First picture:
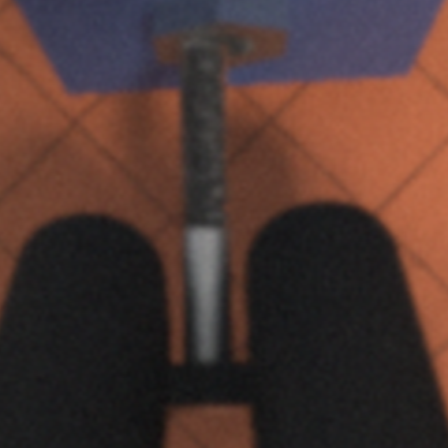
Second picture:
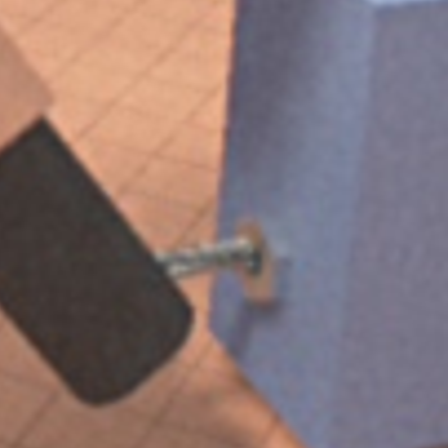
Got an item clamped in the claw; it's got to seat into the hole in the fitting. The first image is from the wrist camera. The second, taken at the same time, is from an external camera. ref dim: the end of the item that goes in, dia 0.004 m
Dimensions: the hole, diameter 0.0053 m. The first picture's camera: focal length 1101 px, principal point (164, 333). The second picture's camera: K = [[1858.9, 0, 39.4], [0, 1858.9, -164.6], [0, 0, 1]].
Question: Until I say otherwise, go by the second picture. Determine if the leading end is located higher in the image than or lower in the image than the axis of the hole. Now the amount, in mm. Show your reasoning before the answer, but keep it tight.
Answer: Leading end at (245, 251), hole at (252, 259)
Gap along the axis ≈ 0.2 mm
Pushed straight in, it lands at (246, 251)
Its miss has a component of 8.5 px toward the top of the picture
Scale that way ≈ 7.92 px/mm
Offset = 8.5 / 7.92 = 1.1 mm
So: higher, 1.1 mm

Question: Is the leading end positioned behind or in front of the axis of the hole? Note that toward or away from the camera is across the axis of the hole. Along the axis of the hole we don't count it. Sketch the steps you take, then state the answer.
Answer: The second picture: leading end at (245, 251), hole at (252, 259)
The first picture: leading end at (202, 49), hole at (221, 47)
Let g be the gap along the axis, d the offset away from the second picture's camera, and s the offset downward in the second picture
s ≈ -1.1 mm
In the second picture it looks 0.6 mm out along the axis: 0.9 g + 0.44 d = 0.6
In the first picture it looks -1.5 mm across the axis (right is positive): -0.83 d + 0.56 s = -1.5
Solving: g = 0.1 mm, d = 1.1 mm
So: behind

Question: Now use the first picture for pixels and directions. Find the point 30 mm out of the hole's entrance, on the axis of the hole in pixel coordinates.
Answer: (235, 424)

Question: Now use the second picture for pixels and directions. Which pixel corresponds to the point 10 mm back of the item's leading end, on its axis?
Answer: (175, 263)

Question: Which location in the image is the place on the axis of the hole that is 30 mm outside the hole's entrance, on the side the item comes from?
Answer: (37, 296)

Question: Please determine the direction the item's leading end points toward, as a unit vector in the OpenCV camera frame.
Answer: [0.93, -0.07, 0.35]

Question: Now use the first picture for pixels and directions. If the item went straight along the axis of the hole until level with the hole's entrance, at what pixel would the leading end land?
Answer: (202, 47)

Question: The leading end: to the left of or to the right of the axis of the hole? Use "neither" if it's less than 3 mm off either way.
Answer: neither

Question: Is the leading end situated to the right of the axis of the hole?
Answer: no
